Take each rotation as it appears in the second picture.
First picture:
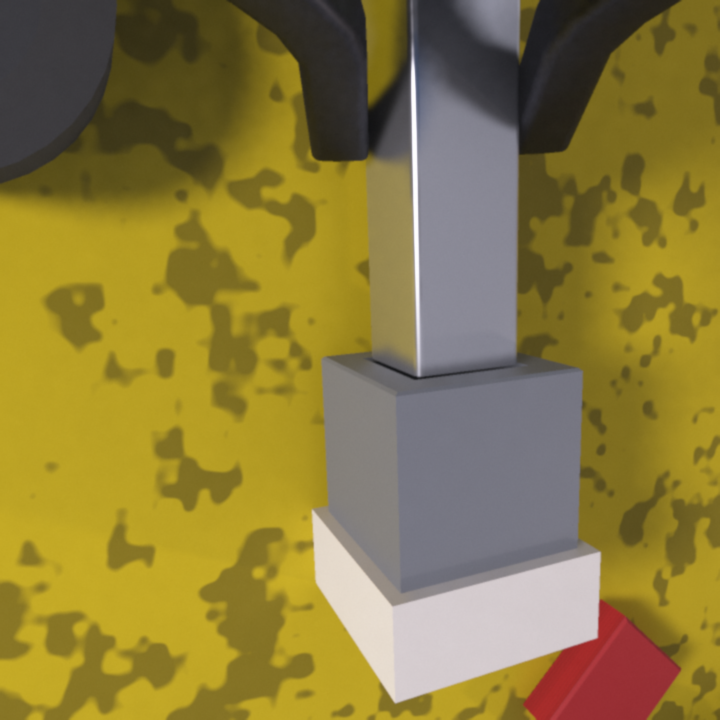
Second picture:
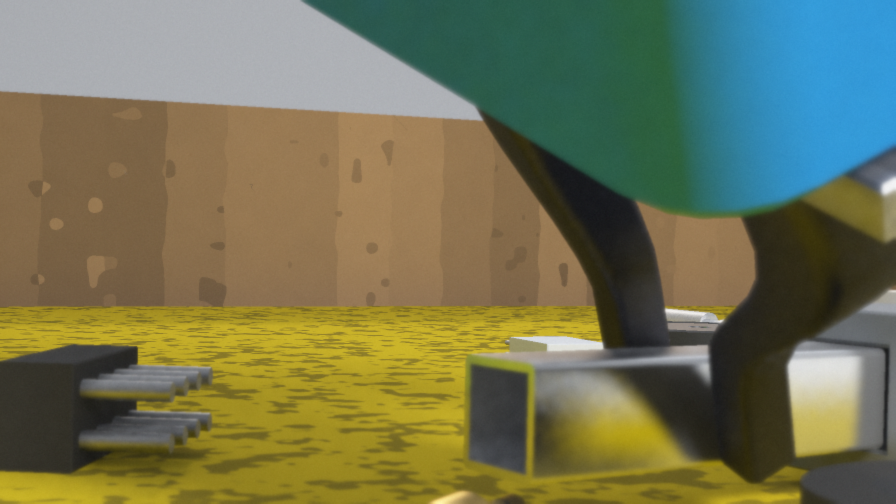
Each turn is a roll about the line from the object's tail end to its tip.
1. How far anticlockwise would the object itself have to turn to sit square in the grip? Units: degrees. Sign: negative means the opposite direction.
-22
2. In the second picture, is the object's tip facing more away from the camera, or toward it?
Away
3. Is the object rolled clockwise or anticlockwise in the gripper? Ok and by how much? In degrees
22° anticlockwise
